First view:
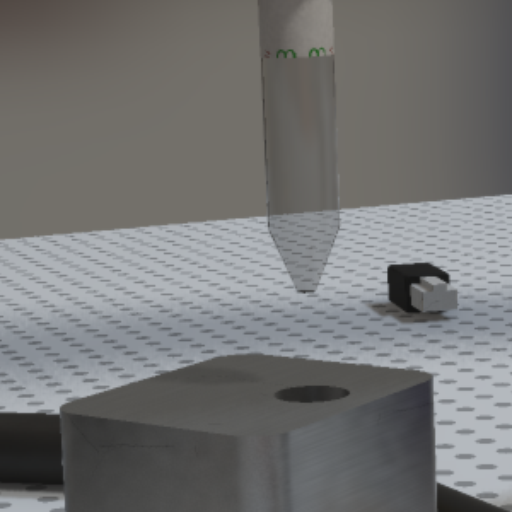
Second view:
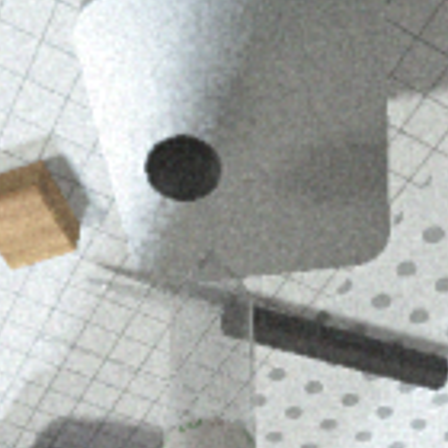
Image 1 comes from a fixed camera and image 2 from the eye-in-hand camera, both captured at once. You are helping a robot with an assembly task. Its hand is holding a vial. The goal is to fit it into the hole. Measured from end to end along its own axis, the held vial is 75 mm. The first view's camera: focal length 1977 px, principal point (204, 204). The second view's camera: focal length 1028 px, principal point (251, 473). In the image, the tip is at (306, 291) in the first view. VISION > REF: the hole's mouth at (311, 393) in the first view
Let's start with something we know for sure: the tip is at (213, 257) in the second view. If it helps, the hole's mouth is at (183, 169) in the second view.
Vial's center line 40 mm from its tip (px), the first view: (296, 40)
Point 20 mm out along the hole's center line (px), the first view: (306, 267)
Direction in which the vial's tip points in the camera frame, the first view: [0.05, 0.99, 0.12]
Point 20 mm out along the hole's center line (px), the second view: (179, 251)
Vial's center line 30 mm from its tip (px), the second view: (210, 405)
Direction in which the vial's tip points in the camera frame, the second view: [-0.01, -0.77, 0.63]
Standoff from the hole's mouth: 15.1 mm
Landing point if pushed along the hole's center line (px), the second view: (214, 196)
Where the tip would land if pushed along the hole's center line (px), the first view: (310, 384)
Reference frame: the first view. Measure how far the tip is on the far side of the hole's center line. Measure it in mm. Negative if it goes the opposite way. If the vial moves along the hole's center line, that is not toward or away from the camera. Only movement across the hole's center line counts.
6.8
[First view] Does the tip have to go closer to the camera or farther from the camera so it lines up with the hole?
Closer
